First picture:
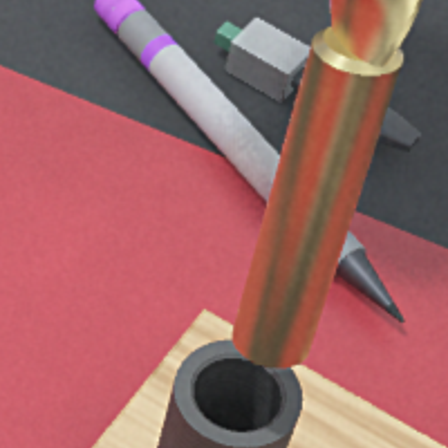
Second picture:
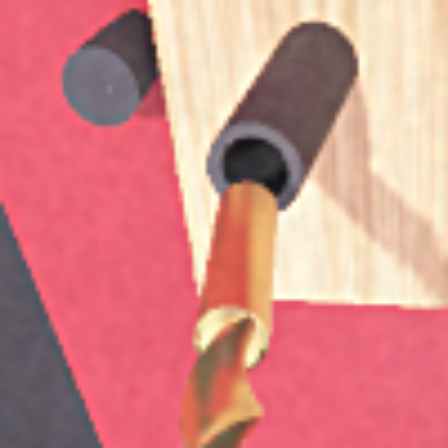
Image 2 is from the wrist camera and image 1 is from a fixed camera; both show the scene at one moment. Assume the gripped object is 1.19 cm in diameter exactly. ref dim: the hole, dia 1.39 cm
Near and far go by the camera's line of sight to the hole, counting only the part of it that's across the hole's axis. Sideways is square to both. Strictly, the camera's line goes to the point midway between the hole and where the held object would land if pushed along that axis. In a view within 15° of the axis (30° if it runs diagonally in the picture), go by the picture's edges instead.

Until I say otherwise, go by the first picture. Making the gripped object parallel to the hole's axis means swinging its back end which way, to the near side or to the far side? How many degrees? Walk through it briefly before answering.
Leading end at (268, 347)
50 mm back along its center line: (353, 65)
If it were straight, that would be at (342, 127)
The difference has a component of 71.8 px to the far side
At about 5.68 px/mm, that's 71.8 / 5.68 = 12.6 mm
Its back end leans asin(12.6 / 50) = 15° that way, so its leading end points to the near side
=> Near side, 15 degrees

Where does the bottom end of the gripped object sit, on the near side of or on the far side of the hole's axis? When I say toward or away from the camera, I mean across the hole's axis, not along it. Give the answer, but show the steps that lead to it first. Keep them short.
The first picture: leading end at (268, 347), hole at (238, 392)
The second picture: leading end at (247, 209), hole at (254, 171)
Let g be the gap along the axis, d the offset away from the first picture's camera, and s the offset to the right in the first picture
s ≈ 2.3 mm
In the first picture it looks 7.9 mm out along the axis: 0.56 g + 0.83 d - 0.01 s = 7.9
In the second picture it looks 6.7 mm out along the axis: 0.52 g - 0.66 d + 0.55 s = 6.7
Solving: g = 12.2 mm, d = 1.3 mm
=> Far side

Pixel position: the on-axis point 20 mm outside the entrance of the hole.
(261, 319)

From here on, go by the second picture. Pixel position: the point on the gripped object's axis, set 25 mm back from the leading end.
(240, 265)

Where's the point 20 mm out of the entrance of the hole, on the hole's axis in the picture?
(225, 220)

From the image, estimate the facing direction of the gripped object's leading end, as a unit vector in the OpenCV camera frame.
[0.07, -0.60, 0.80]

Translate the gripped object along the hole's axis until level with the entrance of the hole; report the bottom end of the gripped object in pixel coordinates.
(264, 180)

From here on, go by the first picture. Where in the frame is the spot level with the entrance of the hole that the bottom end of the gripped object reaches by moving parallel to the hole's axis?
(254, 390)
